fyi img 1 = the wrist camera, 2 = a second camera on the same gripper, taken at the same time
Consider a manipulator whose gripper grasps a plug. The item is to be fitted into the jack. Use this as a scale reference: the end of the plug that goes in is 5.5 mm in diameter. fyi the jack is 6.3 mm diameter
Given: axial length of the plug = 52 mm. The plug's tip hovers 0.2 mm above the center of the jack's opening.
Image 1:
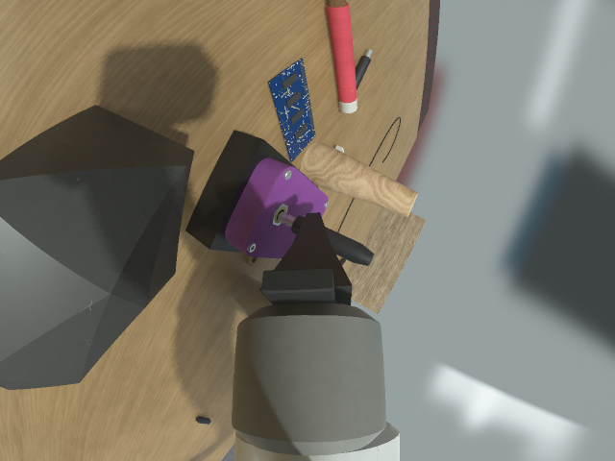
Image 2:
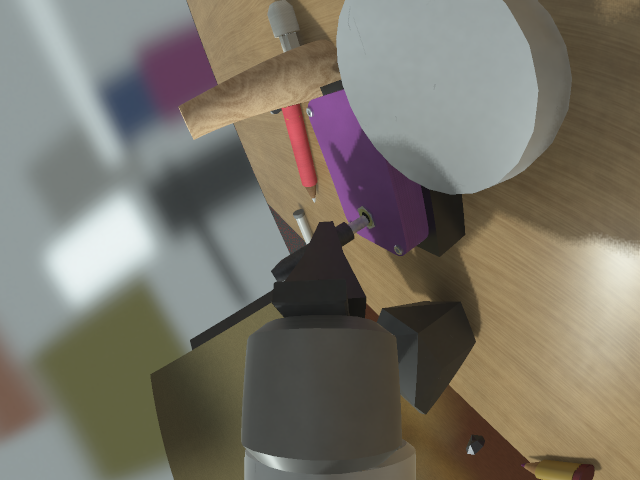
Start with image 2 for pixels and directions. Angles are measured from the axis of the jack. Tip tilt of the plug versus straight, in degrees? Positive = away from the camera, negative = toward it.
-3°
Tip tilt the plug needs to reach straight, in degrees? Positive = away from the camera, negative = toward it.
+3°
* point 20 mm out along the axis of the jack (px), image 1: (312, 231)
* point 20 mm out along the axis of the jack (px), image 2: (332, 238)
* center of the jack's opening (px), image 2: (365, 217)
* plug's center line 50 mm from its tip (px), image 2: (277, 274)
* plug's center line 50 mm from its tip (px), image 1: (367, 258)
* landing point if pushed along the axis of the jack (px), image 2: (367, 219)
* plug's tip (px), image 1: (279, 215)
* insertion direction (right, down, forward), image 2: [0.83, -0.50, 0.25]
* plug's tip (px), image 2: (366, 219)
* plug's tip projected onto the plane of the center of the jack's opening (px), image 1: (279, 215)
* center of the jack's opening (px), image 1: (280, 214)
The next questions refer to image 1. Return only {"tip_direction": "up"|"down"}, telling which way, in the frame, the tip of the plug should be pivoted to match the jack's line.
{"tip_direction": "up"}
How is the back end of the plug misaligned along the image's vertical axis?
Tilted up
